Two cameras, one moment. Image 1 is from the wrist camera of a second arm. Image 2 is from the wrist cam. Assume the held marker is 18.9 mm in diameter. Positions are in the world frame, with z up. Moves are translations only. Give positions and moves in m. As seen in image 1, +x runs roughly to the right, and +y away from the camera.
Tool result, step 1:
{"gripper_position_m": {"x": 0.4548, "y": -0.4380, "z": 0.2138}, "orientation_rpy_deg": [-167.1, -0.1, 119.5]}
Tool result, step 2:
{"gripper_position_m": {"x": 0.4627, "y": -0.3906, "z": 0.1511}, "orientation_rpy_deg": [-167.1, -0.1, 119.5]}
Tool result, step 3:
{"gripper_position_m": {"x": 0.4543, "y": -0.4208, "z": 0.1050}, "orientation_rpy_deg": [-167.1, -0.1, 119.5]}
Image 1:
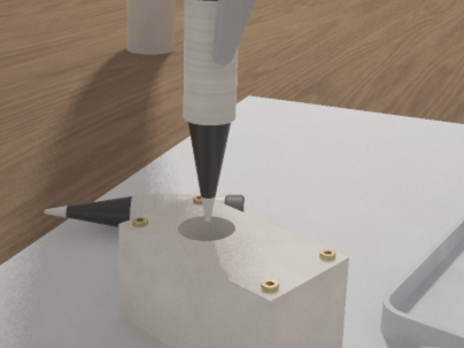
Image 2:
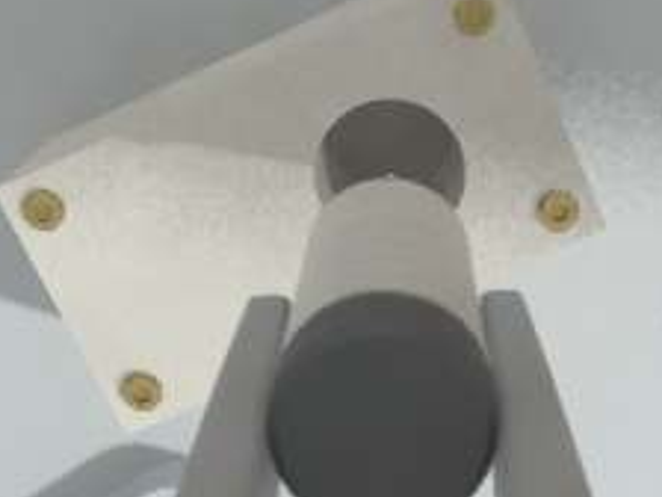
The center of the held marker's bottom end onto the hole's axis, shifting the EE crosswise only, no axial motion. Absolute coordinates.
{"x": 0.4540, "y": -0.4210, "z": 0.1050}
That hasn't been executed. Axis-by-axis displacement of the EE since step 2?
{"x": -0.0084, "y": -0.0302, "z": -0.0461}
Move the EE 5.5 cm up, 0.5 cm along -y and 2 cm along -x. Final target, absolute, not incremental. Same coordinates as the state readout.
{"x": 0.4343, "y": -0.4258, "z": 0.1600}
